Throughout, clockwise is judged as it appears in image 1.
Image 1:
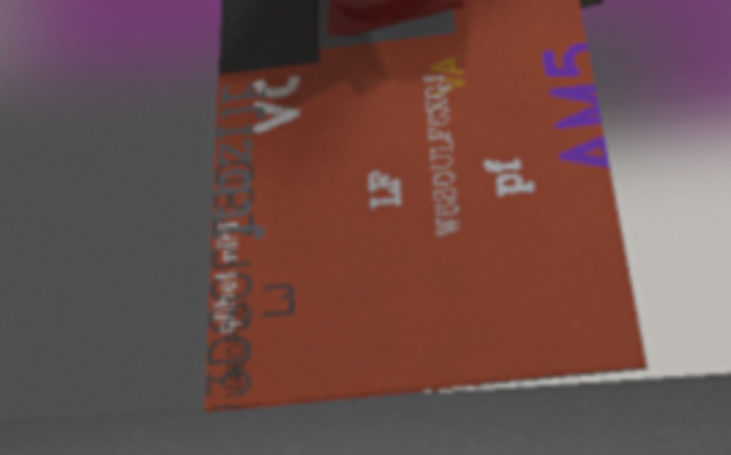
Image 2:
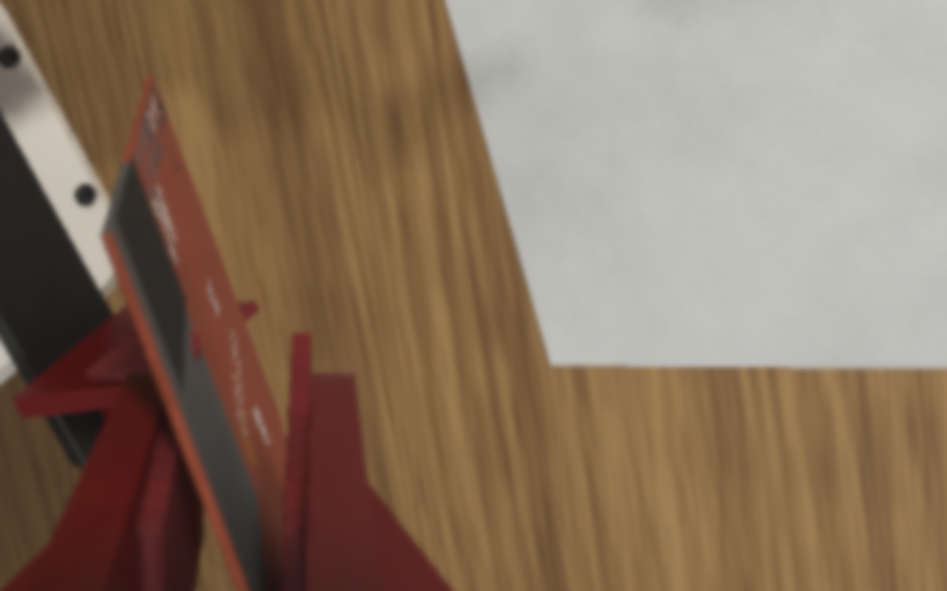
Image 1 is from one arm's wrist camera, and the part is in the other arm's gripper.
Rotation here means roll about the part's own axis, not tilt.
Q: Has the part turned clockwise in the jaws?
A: yes
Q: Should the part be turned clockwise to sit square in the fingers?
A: no
